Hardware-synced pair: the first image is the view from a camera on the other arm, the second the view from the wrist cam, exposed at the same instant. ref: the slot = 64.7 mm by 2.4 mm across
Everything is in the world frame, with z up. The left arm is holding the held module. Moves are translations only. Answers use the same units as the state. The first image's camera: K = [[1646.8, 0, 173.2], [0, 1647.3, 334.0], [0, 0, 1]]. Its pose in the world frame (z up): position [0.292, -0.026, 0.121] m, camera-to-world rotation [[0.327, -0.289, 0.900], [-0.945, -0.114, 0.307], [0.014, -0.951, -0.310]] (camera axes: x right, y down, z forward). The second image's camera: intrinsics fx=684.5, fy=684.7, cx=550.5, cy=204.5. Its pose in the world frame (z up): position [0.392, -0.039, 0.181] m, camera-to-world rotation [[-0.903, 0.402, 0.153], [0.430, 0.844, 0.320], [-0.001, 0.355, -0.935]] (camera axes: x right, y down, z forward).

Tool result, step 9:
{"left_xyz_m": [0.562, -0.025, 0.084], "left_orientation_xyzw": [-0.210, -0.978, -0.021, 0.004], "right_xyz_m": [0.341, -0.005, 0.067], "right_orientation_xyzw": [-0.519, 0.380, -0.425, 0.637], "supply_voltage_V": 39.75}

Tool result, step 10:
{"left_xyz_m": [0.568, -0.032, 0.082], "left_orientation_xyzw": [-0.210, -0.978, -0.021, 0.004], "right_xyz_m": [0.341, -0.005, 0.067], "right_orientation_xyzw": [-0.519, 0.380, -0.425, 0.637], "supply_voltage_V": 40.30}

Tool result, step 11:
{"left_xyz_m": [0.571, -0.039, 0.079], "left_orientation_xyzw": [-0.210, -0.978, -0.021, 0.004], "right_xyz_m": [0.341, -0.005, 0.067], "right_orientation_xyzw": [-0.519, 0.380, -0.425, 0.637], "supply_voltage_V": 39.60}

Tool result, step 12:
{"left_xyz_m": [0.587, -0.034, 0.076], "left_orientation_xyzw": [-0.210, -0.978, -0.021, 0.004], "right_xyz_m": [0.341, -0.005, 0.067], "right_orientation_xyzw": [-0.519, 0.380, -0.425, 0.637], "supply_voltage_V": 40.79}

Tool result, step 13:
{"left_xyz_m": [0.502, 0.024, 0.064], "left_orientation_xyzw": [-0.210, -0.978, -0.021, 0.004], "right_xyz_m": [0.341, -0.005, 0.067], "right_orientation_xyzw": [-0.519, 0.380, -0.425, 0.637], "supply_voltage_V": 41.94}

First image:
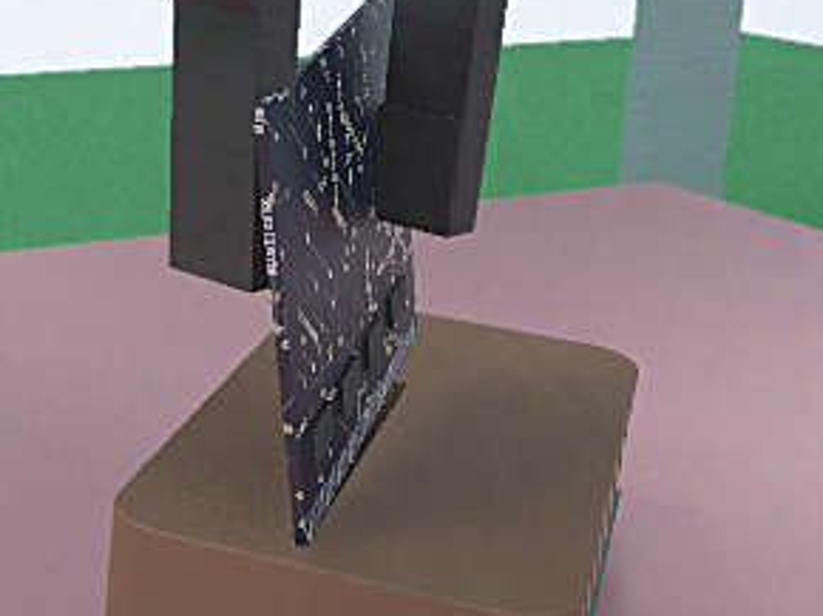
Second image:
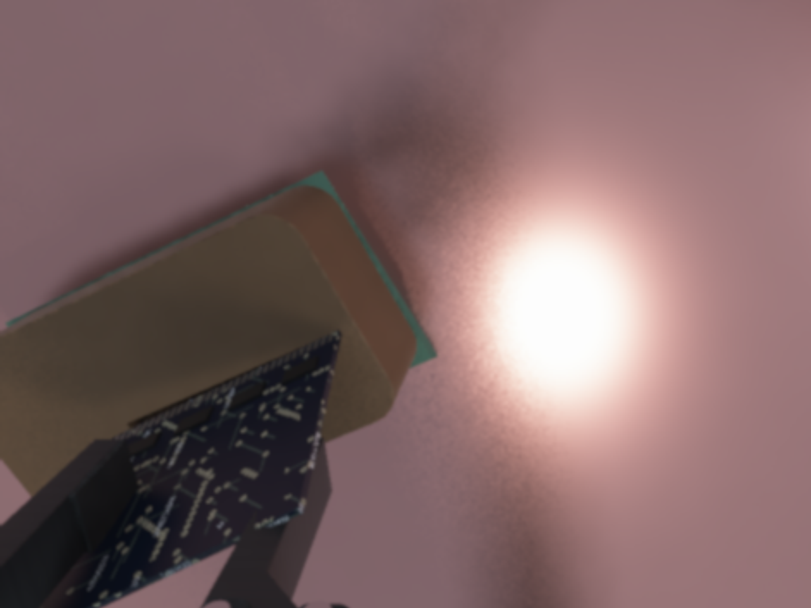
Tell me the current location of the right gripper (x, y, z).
[0.341, -0.005, 0.067]

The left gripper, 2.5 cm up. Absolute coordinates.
[0.502, 0.024, 0.089]
